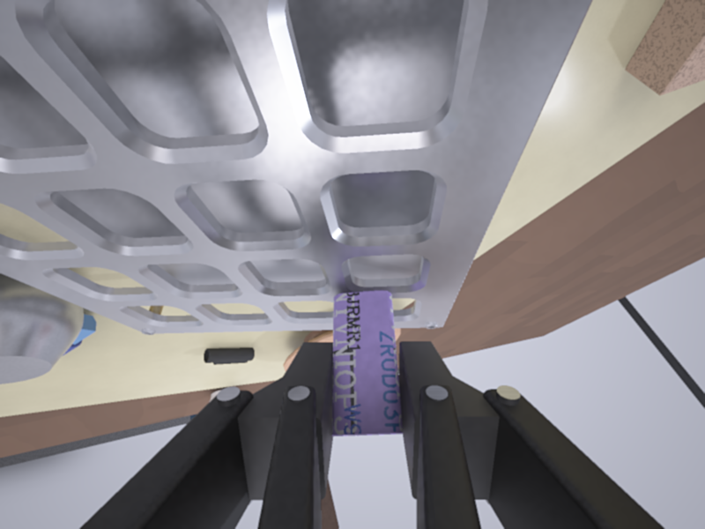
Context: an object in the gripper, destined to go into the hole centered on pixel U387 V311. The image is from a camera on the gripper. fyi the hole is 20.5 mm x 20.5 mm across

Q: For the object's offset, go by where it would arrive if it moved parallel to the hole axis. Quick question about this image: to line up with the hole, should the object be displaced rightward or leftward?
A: It should be displaced rightward.
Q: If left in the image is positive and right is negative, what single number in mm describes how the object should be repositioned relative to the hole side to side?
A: -7.8 mm
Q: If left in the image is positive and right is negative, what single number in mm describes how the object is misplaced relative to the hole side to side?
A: +7.8 mm
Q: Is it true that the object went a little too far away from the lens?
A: No
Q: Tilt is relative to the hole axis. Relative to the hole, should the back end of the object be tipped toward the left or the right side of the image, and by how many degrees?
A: Toward the left side, 2 degrees
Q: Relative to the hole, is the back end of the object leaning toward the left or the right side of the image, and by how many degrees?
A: Toward the right side, 2 degrees
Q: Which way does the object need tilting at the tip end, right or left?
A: Right
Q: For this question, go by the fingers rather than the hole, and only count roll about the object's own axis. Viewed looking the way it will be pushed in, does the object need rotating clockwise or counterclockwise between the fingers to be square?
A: clockwise
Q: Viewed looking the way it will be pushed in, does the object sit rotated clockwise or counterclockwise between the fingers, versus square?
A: counterclockwise
